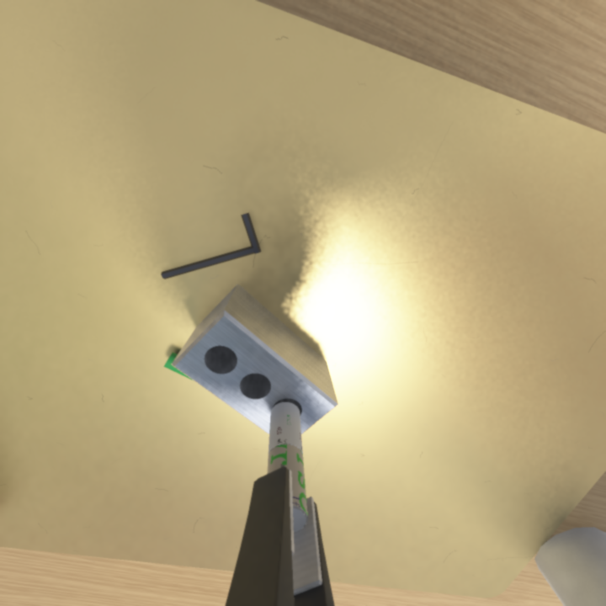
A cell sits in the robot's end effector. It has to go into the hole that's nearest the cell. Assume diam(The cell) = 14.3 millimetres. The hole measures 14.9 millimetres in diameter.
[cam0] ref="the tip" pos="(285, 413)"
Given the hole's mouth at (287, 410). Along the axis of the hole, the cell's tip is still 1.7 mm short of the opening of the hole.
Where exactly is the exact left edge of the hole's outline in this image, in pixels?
(272, 411)
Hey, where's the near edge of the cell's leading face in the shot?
(284, 401)
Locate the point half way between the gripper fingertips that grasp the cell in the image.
(286, 490)
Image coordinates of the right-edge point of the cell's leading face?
(299, 413)
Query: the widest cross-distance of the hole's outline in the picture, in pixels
30
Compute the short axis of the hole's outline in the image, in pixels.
24
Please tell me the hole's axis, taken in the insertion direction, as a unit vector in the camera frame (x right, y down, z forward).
[-0.05, -0.35, 0.94]
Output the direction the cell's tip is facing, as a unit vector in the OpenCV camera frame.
[-0.05, -0.35, 0.94]
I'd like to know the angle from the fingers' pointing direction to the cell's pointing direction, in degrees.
0
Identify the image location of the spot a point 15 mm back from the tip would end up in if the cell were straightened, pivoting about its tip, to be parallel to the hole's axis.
(285, 437)
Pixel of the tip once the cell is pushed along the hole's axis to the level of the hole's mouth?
(285, 411)
